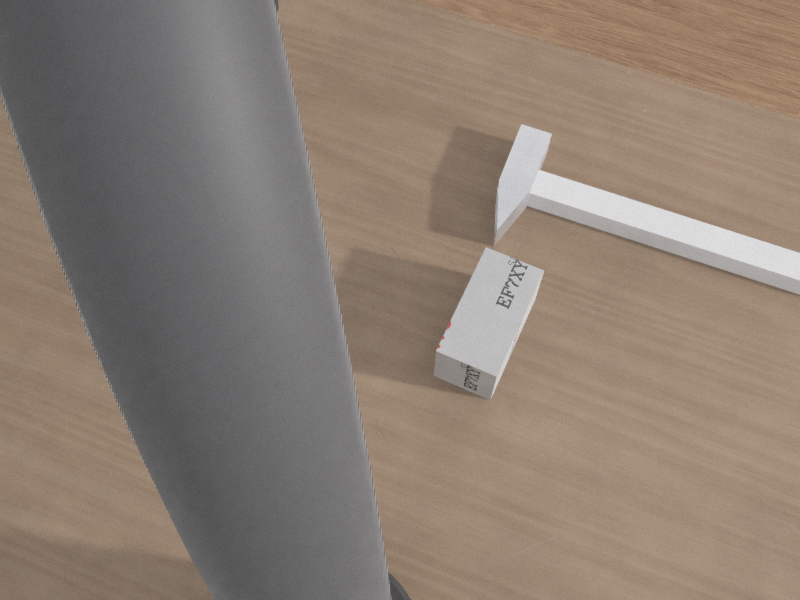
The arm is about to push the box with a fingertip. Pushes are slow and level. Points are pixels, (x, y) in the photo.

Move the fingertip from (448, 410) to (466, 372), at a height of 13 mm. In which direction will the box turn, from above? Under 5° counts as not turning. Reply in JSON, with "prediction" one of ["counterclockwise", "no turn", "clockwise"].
{"prediction": "no turn"}
